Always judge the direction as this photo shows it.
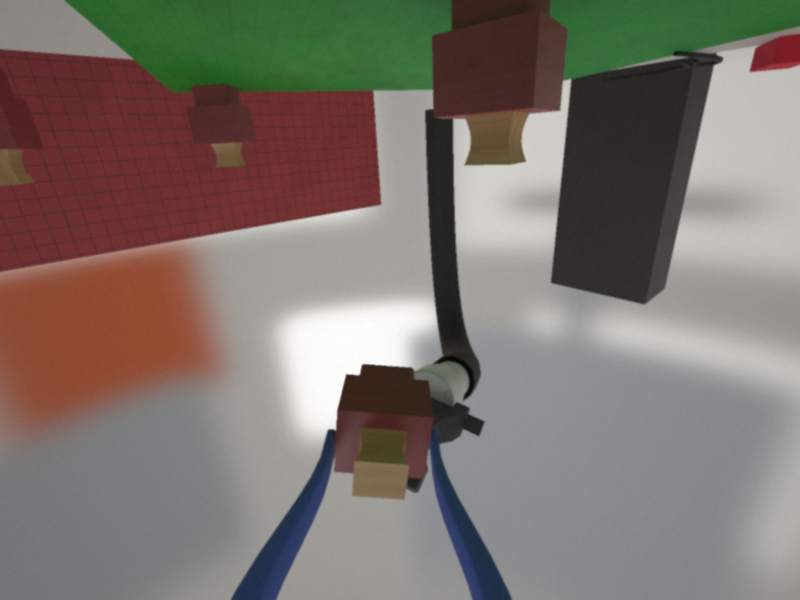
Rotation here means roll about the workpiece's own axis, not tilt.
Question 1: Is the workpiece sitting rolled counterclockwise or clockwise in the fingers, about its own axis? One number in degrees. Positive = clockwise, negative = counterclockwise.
5
